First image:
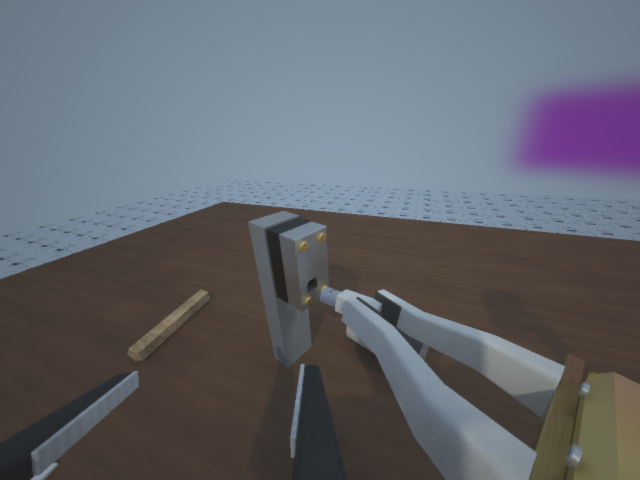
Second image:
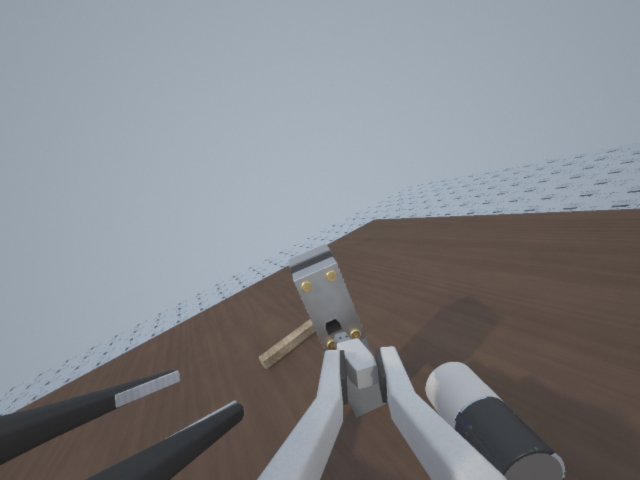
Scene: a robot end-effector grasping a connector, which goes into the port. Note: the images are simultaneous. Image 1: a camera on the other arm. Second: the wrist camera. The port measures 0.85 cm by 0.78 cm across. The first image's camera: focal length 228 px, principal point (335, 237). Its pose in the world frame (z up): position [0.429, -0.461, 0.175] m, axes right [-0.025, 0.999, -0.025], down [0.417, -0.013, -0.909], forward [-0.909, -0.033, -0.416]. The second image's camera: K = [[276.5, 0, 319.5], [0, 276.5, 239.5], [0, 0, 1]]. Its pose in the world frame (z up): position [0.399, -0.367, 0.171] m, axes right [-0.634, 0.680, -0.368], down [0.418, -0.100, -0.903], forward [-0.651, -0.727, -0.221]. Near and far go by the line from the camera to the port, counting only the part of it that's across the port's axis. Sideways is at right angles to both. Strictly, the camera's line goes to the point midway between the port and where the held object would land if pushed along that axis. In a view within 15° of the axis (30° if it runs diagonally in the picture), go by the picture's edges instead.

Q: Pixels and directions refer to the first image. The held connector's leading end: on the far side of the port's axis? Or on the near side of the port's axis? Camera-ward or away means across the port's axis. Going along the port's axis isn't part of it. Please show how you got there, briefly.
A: The first image: tip at (323, 293), port at (312, 284)
The second image: tip at (340, 338), port at (333, 326)
Let g be the gap along the axis, d the offset away from the first image's camera, and s the offset downward in the first image
s ≈ 1.5 mm
In the first image it looks 8.9 mm out along the axis: 0.8 g + 0.6 d = 8.9
In the second image it looks 1.6 mm across the axis (right is positive): 0.7 d - 0.71 s = 1.6
Solving: g = 8.3 mm, d = 3.8 mm
Final answer: far side
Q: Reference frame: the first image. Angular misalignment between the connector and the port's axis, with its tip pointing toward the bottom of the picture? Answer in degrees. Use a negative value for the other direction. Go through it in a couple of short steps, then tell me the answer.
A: Tip at (323, 293)
10 mm back along its center line: (337, 298)
If it were straight, that would be at (336, 300)
The difference has a component of 2.0 px toward the top of the picture
At about 1.75 px/mm, that's 2.0 / 1.75 = 1.1 mm
Its tail end leans asin(1.1 / 10) = 6° that way, so its tip points toward the bottom of the picture
Final answer: +6
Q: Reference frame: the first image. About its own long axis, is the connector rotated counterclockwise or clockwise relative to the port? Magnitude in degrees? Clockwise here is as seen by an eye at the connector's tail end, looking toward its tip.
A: 15° clockwise
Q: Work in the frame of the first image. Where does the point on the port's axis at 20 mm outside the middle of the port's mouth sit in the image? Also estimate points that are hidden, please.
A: (336, 297)
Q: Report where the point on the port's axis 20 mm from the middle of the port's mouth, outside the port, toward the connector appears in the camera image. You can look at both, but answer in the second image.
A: (340, 346)
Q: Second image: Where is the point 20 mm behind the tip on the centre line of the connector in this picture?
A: (354, 358)
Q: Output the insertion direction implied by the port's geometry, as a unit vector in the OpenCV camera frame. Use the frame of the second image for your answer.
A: [-0.14, -0.18, 0.97]
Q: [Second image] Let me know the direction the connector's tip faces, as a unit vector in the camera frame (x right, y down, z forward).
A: [-0.25, -0.11, 0.96]
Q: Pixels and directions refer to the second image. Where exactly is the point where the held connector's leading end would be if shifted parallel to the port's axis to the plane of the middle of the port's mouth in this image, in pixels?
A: (337, 331)
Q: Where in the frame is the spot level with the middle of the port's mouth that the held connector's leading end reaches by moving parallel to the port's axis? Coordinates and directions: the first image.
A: (314, 288)
